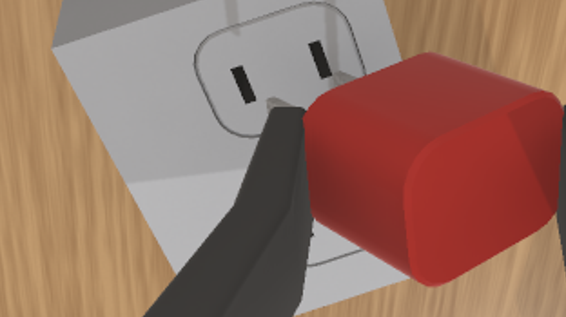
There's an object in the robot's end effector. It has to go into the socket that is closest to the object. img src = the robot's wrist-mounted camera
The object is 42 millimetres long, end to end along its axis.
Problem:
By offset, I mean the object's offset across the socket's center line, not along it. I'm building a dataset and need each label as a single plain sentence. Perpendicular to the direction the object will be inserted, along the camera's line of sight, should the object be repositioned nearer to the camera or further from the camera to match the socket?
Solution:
It should be repositioned nearer to the camera.
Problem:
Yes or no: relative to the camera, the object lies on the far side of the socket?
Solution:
Yes
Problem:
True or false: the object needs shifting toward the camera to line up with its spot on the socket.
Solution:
True
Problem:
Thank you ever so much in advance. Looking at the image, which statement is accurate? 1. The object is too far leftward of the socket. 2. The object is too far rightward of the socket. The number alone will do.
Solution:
2
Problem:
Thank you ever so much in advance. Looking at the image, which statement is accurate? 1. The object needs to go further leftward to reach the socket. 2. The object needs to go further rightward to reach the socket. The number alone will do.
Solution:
1
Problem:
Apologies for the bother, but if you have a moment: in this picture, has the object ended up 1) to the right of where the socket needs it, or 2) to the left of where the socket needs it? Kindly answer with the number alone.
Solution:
1
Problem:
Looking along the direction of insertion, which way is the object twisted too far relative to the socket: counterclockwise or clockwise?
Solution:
clockwise
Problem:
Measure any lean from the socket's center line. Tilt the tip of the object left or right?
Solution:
Right
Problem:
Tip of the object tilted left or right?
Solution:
Left
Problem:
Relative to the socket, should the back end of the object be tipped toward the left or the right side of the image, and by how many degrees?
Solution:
Toward the left side, 30.7 degrees
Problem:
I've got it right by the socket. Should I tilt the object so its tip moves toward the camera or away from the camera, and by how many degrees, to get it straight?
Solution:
Tip toward the camera, 5.5°
